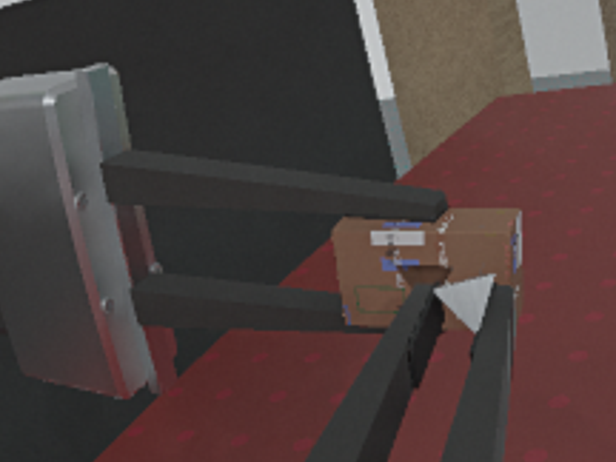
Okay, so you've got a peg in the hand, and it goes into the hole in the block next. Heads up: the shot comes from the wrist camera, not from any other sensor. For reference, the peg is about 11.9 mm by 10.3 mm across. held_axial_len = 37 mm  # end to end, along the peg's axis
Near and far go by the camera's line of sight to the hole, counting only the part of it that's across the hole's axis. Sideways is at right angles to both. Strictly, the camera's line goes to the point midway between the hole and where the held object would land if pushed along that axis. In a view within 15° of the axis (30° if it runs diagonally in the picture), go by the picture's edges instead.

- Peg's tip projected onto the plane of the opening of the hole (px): [468, 285]
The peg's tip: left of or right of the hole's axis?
Right
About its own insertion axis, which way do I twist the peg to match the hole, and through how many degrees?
Clockwise, through 12 degrees.
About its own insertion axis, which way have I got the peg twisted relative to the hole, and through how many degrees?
Counterclockwise, through 12 degrees.
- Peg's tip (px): [463, 295]
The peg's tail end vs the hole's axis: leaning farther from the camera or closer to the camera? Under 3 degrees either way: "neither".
Closer
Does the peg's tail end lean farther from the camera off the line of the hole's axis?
No
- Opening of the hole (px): [425, 281]
